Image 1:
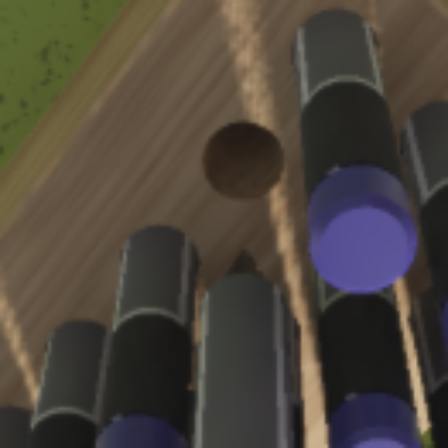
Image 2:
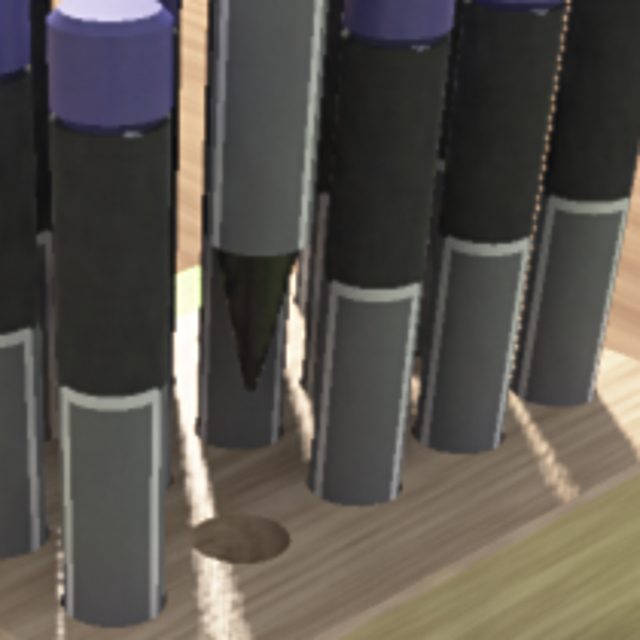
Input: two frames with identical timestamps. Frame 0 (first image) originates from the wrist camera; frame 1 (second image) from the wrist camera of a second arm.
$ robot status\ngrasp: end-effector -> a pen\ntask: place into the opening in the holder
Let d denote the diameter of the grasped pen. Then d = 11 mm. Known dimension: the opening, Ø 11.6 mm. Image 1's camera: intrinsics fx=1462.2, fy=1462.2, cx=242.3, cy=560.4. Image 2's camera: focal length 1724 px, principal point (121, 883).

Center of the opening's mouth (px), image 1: (243, 161)
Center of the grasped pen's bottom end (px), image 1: (244, 252)
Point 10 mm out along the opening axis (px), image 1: (243, 191)
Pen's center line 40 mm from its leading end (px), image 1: (243, 409)
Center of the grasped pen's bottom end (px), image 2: (250, 389)
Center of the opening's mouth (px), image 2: (239, 538)
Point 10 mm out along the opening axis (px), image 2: (243, 458)
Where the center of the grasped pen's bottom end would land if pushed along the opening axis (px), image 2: (244, 510)
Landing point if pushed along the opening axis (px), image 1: (244, 205)

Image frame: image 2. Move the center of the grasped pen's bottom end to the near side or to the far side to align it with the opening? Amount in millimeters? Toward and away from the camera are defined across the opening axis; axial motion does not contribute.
Near side, 6.6 mm

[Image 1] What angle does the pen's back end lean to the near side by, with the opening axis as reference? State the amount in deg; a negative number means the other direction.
+0.1

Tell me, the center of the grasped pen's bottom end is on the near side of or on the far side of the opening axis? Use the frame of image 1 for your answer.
Far side

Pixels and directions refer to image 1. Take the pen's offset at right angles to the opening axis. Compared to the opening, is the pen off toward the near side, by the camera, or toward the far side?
Toward the far side, 6.6 mm.
